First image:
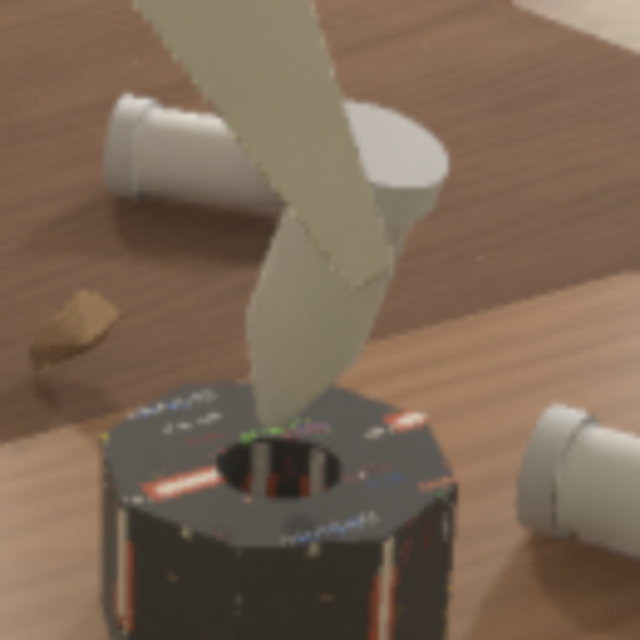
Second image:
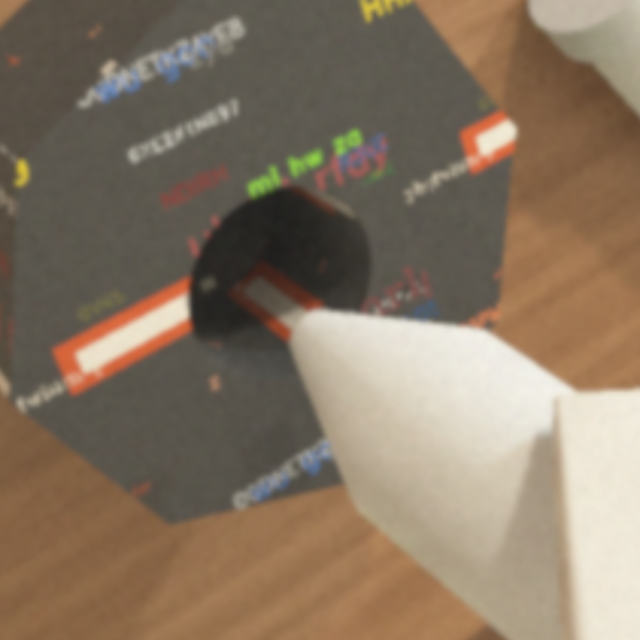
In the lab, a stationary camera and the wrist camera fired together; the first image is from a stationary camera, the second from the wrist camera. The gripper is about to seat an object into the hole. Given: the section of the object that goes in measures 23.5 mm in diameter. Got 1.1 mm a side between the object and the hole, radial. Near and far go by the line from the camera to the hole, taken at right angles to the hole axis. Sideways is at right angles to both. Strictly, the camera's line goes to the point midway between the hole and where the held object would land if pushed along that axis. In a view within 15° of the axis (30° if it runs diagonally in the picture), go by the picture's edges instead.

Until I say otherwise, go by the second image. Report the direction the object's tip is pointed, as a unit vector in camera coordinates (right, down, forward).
[-0.71, -0.36, 0.61]

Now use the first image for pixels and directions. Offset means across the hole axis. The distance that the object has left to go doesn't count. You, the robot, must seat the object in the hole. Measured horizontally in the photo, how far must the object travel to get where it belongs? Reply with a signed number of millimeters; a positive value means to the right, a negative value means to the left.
+2 mm

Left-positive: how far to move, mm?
-2 mm

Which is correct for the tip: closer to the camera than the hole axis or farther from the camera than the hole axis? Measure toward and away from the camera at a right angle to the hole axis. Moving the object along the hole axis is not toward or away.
closer

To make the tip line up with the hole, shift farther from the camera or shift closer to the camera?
farther

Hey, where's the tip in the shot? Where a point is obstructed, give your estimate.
x=271, y=418

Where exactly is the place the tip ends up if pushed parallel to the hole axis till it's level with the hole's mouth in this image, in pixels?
x=269, y=472

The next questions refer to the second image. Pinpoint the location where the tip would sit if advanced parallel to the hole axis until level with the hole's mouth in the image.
x=265, y=299

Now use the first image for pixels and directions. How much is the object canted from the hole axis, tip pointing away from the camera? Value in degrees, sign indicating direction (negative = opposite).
8

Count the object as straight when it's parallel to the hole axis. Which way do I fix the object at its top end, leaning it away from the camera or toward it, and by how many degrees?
Away from the camera, 8°

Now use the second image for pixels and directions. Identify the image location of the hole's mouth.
x=283, y=283

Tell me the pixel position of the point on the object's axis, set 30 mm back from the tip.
x=488, y=469

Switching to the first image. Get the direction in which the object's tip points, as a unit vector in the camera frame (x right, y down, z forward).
[-0.25, 0.79, 0.56]

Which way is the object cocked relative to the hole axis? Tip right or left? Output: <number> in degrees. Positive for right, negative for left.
-15

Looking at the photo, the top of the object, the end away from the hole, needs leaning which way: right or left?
left

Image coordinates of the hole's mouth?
x=278, y=467

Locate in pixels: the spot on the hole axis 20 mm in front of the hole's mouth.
x=282, y=379

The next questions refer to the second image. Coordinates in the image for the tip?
x=309, y=332

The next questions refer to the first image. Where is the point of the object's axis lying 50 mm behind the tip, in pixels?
x=349, y=214
